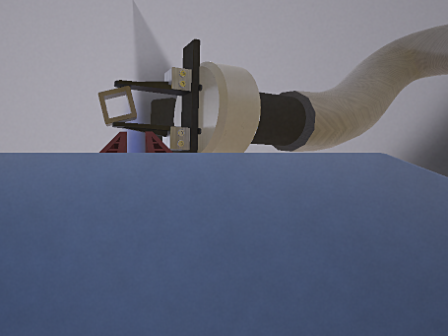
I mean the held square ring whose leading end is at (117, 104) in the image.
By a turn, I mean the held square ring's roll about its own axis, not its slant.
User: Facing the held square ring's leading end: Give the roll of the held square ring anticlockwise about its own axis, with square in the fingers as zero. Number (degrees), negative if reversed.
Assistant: 16

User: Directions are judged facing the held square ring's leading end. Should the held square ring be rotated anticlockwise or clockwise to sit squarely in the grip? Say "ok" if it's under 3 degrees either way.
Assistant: clockwise

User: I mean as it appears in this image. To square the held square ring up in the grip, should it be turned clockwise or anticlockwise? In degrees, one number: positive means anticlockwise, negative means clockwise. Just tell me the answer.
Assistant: -16

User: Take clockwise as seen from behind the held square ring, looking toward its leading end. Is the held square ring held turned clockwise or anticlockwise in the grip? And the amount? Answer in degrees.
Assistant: 16 degrees clockwise
